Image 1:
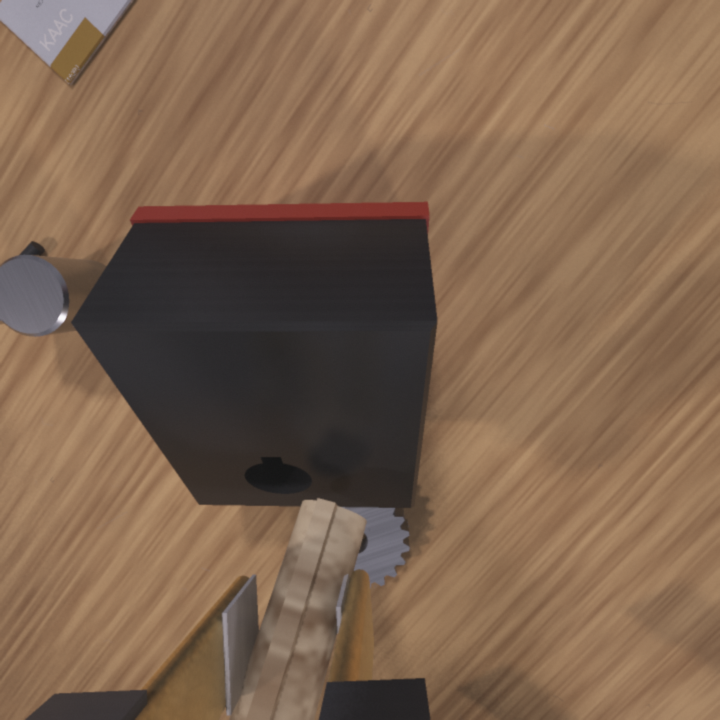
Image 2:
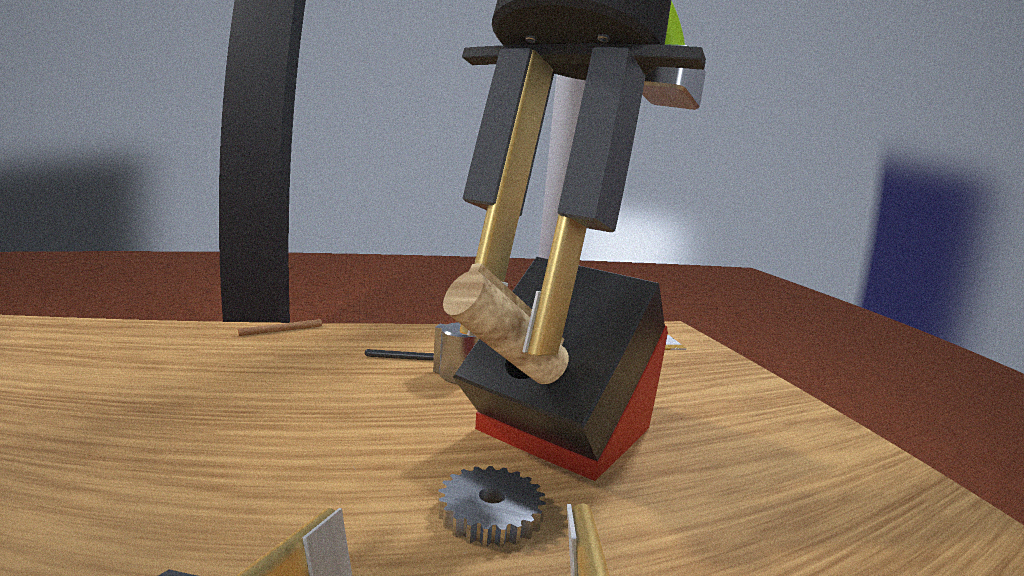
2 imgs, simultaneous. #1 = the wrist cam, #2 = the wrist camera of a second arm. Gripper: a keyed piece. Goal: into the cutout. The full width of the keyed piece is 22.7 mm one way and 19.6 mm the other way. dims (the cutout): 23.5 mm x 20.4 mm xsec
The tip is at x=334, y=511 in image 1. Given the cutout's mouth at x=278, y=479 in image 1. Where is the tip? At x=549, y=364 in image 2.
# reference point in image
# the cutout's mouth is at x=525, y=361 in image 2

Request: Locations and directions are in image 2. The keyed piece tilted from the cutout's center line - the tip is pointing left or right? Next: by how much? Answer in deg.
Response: right, 18°

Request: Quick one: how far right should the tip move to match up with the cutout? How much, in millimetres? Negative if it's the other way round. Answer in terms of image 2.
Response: -9

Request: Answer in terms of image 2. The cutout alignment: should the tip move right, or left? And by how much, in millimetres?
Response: left, 9 mm

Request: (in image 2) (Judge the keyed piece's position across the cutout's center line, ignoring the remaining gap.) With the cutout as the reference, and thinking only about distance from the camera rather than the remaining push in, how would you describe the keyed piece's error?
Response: Closer to the camera than the target

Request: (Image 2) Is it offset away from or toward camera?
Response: Toward

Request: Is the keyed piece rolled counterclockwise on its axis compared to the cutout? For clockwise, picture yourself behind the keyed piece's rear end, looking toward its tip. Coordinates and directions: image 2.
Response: yes
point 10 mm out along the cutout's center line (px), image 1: x=273, y=510
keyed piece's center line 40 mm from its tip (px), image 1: x=286, y=670
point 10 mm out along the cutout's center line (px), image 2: x=519, y=349
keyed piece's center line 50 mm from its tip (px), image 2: x=478, y=305
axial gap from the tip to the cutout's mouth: 9 mm
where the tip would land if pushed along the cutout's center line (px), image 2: x=554, y=375
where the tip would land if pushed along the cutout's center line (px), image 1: x=336, y=482
